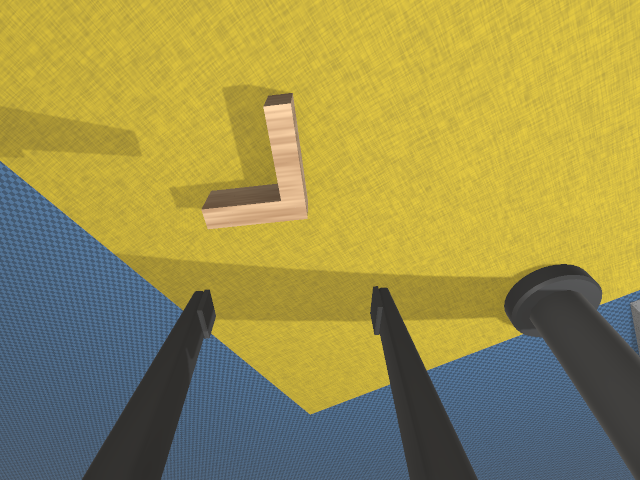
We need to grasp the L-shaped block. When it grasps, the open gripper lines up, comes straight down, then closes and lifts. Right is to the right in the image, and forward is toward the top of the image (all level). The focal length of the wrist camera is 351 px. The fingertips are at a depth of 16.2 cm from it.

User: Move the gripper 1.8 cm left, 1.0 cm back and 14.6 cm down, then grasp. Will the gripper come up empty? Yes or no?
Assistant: Yes

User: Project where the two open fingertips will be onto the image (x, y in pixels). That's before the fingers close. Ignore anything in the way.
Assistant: (234, 186) and (323, 185)

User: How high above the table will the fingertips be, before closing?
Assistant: 1.0 cm
